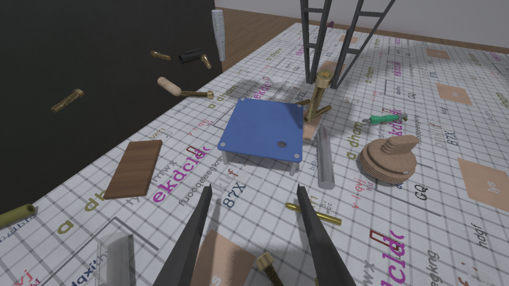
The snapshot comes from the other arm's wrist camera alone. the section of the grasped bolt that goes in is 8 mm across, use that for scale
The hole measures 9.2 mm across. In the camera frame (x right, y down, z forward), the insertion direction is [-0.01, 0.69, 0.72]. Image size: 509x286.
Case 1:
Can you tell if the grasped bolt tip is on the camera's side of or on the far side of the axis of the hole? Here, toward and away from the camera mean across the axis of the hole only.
far side
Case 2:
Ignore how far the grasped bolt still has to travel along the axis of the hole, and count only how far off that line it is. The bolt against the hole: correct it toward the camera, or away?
toward the camera
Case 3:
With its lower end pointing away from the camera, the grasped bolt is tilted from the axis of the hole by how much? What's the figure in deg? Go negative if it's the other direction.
14
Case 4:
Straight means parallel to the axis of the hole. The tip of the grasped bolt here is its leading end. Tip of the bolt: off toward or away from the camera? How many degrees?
Away, 14°
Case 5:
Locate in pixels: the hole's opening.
[281, 143]
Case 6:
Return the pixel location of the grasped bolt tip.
[309, 116]
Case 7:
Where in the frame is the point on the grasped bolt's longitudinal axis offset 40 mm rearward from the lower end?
[321, 83]
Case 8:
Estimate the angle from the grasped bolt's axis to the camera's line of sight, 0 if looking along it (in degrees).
40°
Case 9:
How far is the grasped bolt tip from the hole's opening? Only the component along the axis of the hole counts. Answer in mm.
25.0 mm
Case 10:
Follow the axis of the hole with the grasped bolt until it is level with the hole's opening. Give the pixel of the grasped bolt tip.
[304, 135]
